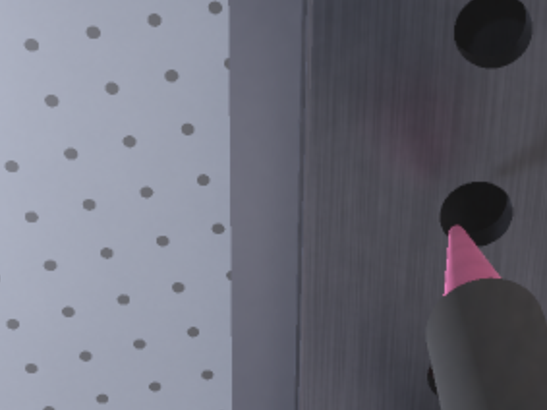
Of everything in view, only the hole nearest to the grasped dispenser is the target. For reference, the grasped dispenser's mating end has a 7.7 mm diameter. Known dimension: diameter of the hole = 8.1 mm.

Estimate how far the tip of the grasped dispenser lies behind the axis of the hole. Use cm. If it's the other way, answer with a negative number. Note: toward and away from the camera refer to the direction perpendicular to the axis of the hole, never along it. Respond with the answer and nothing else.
-0.2

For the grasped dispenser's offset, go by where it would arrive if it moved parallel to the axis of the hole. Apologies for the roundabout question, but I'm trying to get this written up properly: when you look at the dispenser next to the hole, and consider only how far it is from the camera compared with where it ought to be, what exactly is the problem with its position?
It's too close to the camera

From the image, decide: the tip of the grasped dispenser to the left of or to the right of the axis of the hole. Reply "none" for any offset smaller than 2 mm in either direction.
left

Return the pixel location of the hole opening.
(476, 214)

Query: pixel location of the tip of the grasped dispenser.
(456, 232)

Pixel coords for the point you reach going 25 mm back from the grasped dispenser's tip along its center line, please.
(498, 374)

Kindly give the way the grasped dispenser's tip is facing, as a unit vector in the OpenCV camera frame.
[-0.17, -0.45, 0.88]

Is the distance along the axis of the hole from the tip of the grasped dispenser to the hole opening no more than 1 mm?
no

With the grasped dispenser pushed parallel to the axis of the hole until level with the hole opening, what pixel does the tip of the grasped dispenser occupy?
(448, 203)

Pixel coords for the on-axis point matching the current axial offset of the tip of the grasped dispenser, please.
(486, 243)

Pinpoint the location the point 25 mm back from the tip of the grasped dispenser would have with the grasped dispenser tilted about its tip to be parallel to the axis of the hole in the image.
(498, 373)
